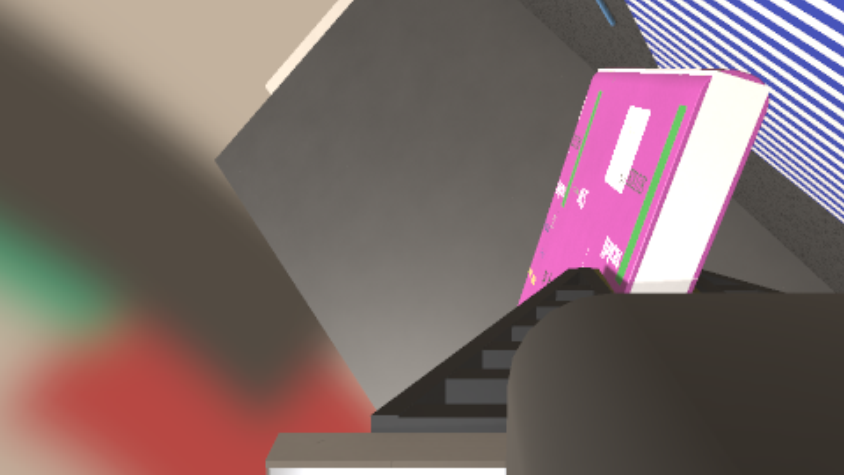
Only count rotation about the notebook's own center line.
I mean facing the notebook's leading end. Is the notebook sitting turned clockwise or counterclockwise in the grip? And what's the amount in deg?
counterclockwise, 16°

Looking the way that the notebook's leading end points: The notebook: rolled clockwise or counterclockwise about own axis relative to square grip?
clockwise
